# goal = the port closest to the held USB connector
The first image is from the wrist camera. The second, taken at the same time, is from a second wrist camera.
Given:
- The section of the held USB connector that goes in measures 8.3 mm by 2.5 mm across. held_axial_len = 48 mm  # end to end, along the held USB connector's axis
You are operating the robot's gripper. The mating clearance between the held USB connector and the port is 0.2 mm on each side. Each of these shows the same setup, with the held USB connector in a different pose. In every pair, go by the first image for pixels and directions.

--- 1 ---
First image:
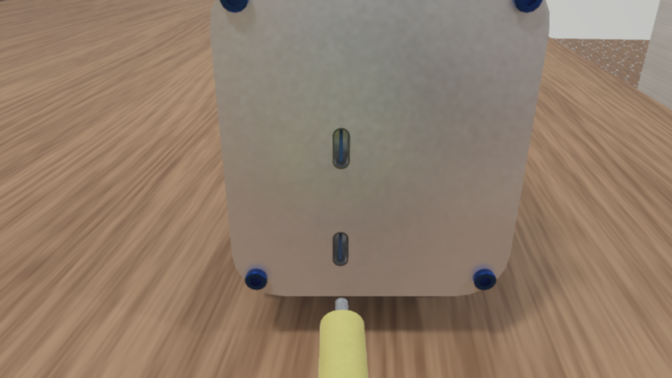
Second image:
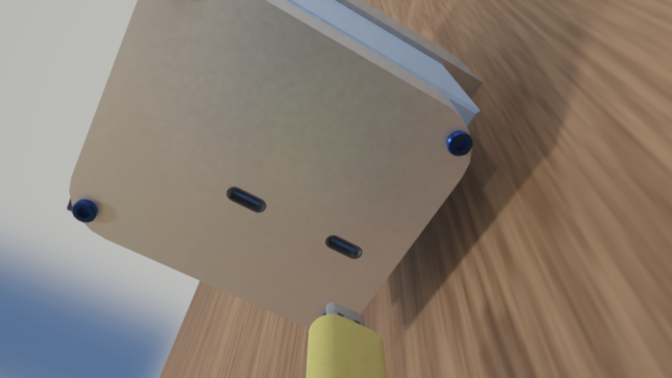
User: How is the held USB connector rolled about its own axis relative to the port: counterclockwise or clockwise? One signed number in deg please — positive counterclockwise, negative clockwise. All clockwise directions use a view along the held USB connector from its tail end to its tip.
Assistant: 0

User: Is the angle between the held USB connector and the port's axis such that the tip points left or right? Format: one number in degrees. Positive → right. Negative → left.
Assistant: 0

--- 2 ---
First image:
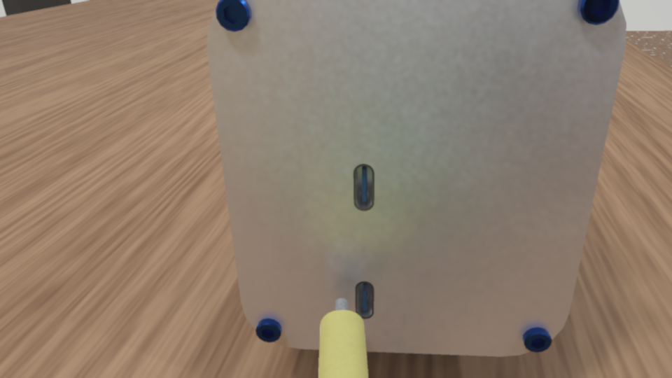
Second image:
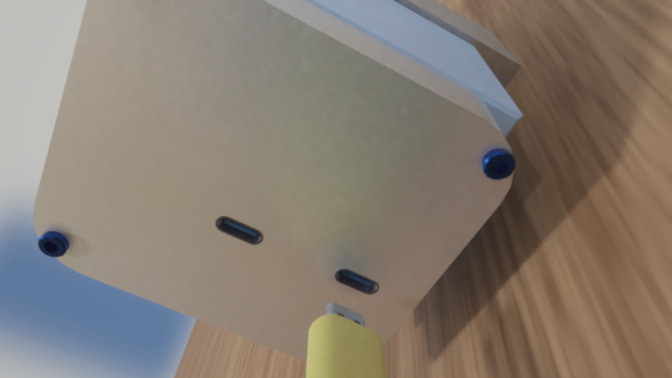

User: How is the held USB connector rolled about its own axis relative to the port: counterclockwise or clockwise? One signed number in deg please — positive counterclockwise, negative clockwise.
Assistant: -2

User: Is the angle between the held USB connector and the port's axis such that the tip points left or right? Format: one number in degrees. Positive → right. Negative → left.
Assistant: -5
